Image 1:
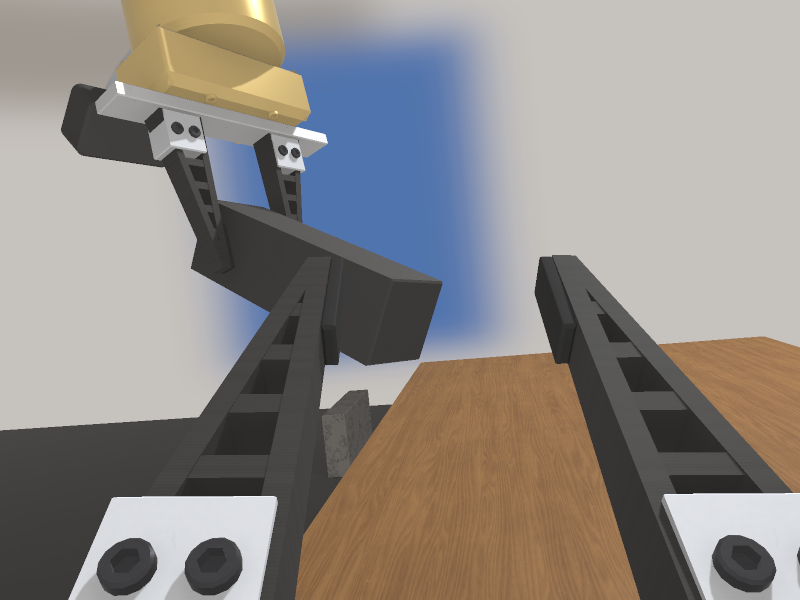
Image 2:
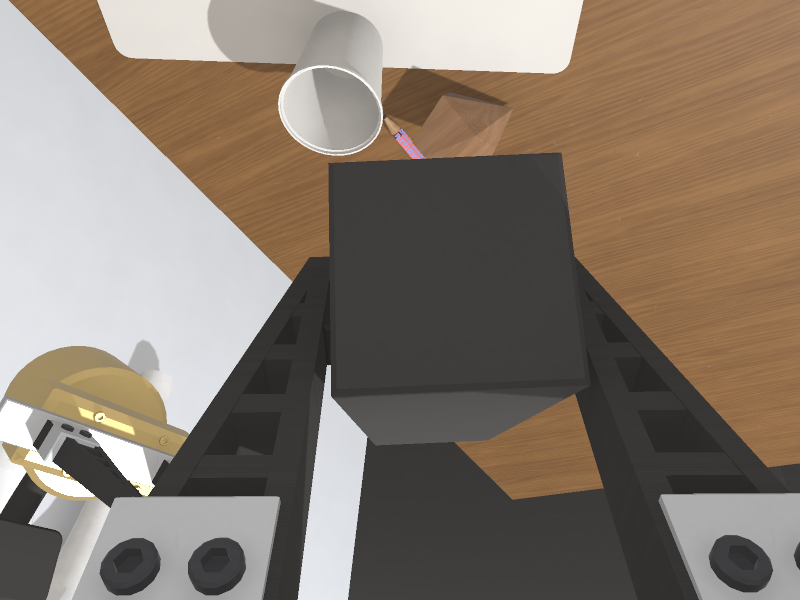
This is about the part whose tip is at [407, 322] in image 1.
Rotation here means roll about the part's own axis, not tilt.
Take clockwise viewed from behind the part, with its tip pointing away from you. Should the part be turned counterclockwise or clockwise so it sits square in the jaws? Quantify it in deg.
Clockwise, 2°
